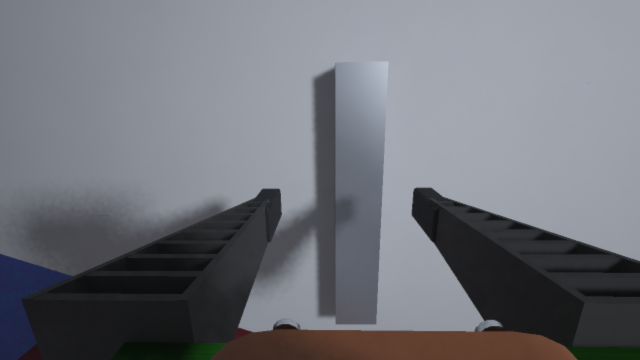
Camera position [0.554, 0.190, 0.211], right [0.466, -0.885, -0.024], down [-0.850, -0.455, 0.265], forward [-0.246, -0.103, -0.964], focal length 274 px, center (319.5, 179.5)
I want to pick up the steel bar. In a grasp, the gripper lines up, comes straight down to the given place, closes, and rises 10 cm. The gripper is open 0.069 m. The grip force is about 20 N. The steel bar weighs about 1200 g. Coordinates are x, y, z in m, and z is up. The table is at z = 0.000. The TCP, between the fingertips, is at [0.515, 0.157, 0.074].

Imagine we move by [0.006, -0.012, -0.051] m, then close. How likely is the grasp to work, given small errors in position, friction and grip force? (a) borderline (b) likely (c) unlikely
a

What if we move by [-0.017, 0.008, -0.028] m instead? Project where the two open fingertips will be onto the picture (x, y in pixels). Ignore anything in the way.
[265, 203] and [373, 203]

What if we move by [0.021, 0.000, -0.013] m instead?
[301, 162] and [426, 161]

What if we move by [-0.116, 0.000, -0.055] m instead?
[231, 296] and [314, 296]

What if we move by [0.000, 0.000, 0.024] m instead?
[272, 221] and [428, 221]
